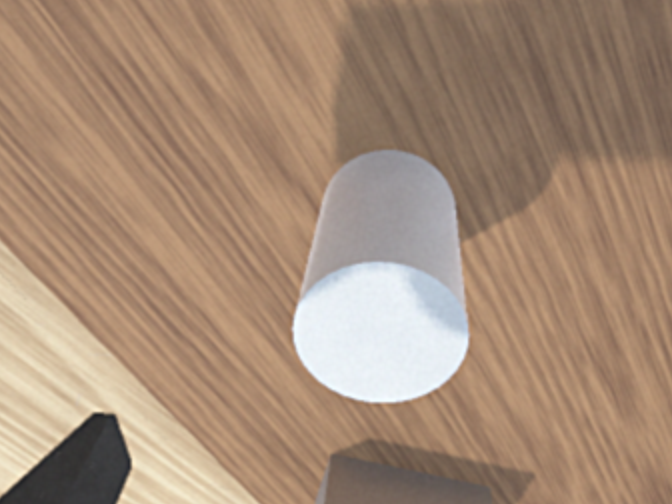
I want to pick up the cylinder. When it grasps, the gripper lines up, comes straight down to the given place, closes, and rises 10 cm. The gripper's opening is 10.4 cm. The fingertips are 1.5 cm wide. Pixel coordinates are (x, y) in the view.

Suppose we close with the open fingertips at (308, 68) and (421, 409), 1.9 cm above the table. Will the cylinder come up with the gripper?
Yes.
